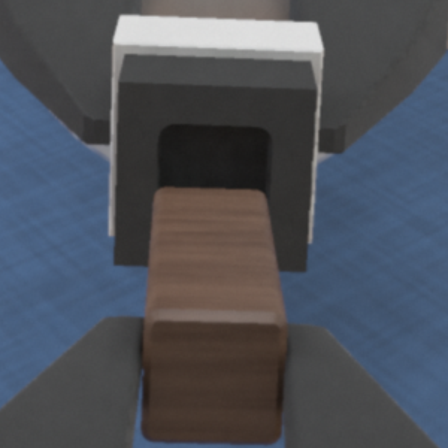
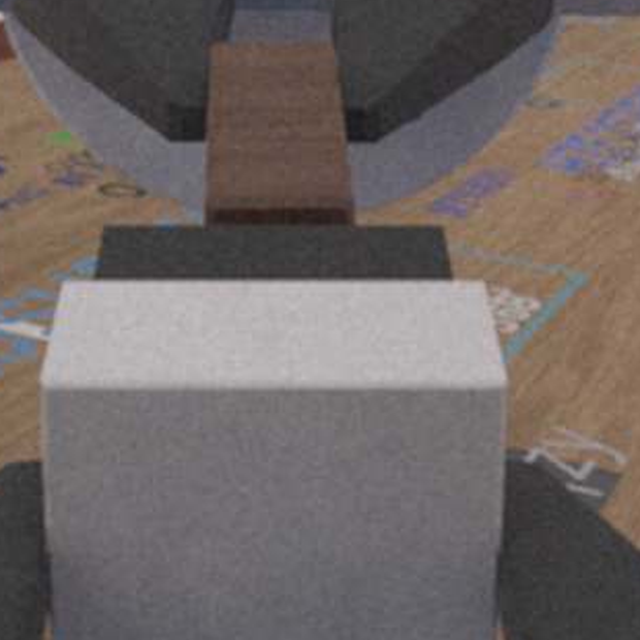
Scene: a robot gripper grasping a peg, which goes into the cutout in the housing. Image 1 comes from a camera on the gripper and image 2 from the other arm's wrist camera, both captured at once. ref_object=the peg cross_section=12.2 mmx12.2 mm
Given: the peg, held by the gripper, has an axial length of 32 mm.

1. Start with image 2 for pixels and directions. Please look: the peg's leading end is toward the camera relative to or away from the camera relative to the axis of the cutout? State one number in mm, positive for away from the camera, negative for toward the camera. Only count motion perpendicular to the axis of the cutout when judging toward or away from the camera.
-0.1
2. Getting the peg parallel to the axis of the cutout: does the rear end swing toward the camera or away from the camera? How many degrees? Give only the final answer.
away, 4°
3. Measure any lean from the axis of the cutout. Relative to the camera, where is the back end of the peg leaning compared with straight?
Toward the camera
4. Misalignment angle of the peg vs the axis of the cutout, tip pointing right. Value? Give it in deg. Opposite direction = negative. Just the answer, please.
+1
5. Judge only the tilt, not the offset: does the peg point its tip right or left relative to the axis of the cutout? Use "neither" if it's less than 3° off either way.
neither
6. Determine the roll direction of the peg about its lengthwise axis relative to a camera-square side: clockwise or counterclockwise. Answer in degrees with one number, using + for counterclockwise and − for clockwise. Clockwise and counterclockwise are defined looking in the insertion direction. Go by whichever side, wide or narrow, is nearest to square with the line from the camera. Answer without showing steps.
+2
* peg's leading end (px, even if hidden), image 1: (208, 240)
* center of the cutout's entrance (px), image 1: (213, 179)
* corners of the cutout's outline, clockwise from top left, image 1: (158, 123), (273, 127), (268, 233), (155, 229)
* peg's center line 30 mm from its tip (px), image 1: (213, 370)
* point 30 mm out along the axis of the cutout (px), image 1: (212, 297)
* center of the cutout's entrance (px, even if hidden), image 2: (273, 376)
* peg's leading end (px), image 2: (279, 266)
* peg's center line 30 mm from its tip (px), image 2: (272, 105)
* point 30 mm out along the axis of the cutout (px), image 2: (273, 200)
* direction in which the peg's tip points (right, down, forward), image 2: [0.02, 0.34, -0.94]
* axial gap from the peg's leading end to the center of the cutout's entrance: 17.2 mm
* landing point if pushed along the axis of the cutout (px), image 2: (280, 375)
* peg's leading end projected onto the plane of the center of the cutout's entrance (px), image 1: (209, 178)
